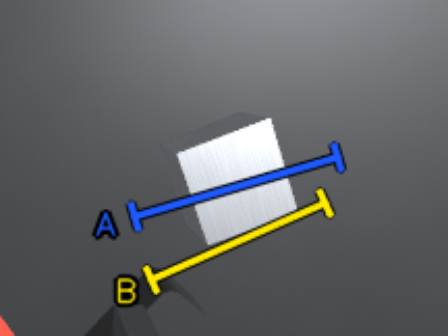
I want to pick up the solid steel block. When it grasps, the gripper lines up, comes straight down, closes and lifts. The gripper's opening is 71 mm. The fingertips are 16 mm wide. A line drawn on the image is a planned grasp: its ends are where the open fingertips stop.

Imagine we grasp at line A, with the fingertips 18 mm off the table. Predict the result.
It's held firmly, and lifts cleanly.
